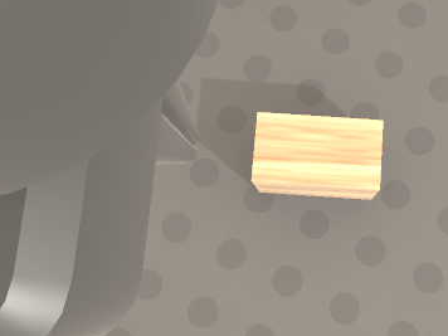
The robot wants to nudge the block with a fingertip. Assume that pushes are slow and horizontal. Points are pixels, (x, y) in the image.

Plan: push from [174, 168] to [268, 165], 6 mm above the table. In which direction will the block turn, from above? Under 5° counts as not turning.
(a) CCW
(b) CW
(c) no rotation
c
